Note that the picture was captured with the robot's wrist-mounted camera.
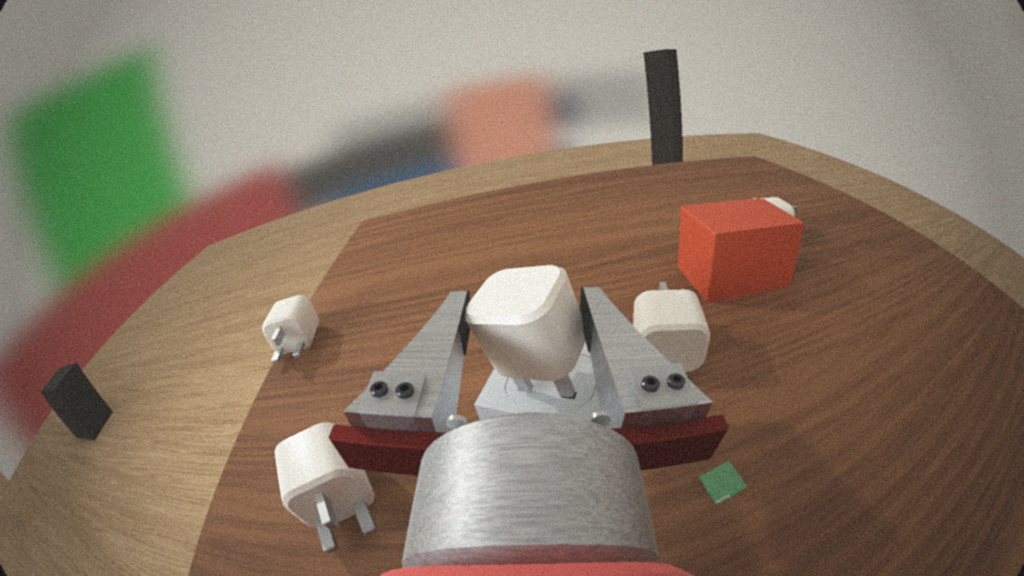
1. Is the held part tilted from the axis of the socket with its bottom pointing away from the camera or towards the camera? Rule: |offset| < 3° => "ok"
ok
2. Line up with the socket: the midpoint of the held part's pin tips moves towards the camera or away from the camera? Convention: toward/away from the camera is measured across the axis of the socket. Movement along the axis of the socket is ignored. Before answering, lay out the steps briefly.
Bottom at [554, 376], socket at [552, 377]
Gap along the axis ≈ 5.4 mm
Pushed straight in, it lands at [555, 383]
Its miss has a component of 6.1 px towards the camera
Scale that way ≈ 1.44 px/mm
Offset = 6.1 / 1.44 = 4.2 mm
Answer: Away
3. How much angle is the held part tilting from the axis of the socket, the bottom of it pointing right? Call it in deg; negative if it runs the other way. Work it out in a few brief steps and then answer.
Bottom at [554, 376]
50 mm back along its center line: [515, 296]
If it were straight, that would be at [542, 289]
The difference has a component of 27.7 px left
At about 2.48 px/mm, that's 27.7 / 2.48 = 11.2 mm
Its top leans asin(11.2 / 50) = 13° that way, so its bottom points right
Answer: 13
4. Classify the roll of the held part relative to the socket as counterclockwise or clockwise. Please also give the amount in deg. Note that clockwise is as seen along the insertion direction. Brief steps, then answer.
Across its bottom, its midline runs from [529, 374] to [580, 378]
Matched to the socket, that would run from [528, 376] to [581, 375]
So it's rolled about 6° clockwise
Answer: Clockwise, 6°
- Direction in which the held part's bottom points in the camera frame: [0.38, 0.78, 0.49]
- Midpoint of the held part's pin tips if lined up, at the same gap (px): [551, 370]
